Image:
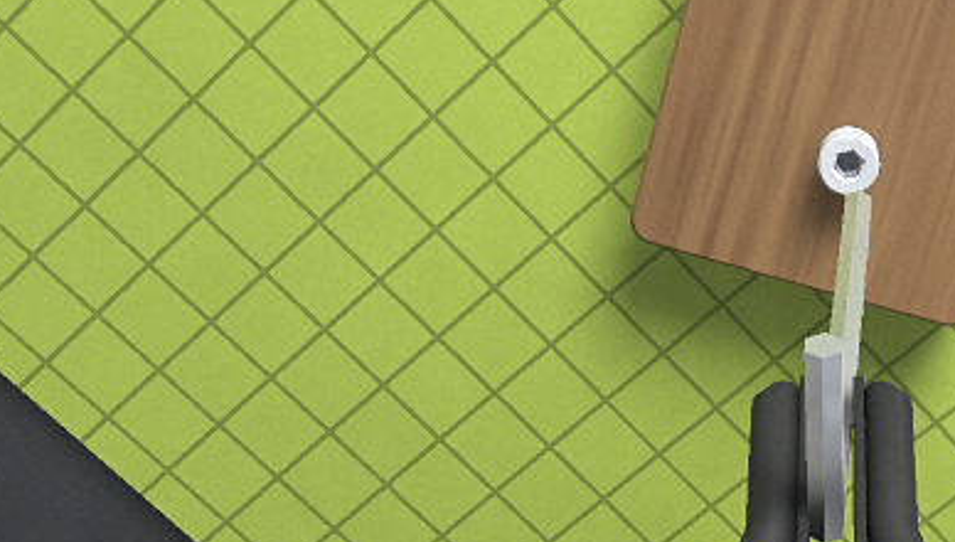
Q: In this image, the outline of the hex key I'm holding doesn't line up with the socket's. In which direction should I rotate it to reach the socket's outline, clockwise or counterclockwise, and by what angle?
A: Clockwise, 16.4°.
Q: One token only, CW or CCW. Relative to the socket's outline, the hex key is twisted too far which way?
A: CCW
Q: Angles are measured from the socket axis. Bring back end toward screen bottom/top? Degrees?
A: Toward screen top, 15.0°
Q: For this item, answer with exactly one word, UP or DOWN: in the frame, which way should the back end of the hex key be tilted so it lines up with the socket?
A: UP
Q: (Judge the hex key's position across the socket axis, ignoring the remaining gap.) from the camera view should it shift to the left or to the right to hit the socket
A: to the left
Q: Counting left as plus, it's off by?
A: -1.0 mm
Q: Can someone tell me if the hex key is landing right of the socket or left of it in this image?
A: It's landing right of it.
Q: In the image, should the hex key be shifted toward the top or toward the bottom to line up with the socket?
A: Toward the bottom
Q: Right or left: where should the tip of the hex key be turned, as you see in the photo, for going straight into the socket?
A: left
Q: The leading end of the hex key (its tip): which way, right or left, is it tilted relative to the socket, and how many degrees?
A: Right, 3.9°
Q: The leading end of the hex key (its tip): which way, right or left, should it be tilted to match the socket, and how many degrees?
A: Left, 3.9°
